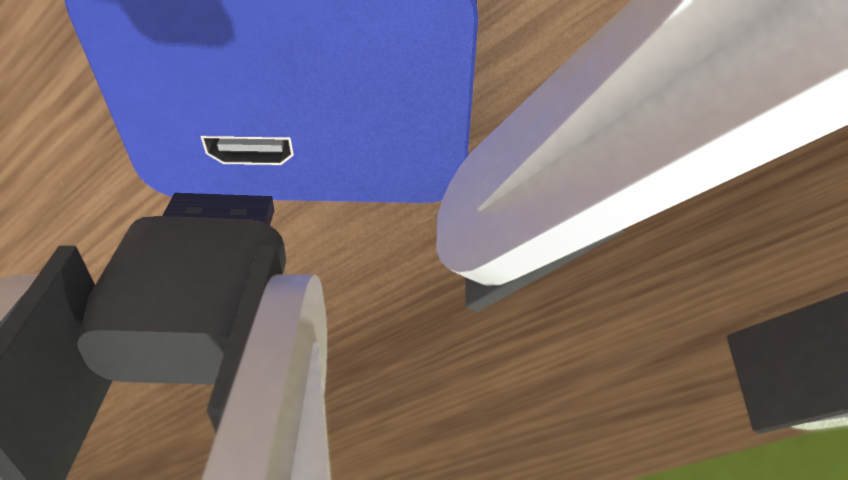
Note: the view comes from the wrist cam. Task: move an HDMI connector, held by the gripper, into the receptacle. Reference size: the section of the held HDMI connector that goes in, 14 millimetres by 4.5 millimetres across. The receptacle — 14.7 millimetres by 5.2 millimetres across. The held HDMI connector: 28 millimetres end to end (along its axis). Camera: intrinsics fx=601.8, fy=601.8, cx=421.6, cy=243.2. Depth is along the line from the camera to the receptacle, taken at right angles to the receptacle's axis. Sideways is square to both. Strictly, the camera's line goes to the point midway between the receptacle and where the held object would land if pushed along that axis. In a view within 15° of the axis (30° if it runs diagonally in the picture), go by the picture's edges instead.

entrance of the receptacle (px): (248, 150)
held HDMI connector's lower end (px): (226, 205)
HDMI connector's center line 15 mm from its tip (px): (197, 276)
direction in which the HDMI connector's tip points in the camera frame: [0.00, -0.65, 0.76]
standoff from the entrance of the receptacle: 19 mm
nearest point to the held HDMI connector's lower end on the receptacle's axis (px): (220, 227)
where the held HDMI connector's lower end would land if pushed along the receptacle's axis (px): (254, 129)
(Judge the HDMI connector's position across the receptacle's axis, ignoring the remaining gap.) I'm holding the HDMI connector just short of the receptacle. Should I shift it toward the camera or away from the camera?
I should shift it away from the camera.
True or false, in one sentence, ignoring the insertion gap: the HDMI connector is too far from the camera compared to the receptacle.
False, it is not too far from the camera.
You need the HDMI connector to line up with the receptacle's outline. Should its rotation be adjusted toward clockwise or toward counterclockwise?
It should be adjusted toward counterclockwise.
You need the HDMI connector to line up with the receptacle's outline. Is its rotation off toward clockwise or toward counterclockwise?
It's off toward clockwise.
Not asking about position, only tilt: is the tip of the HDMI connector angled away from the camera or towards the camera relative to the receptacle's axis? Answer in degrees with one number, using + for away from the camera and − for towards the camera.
+5
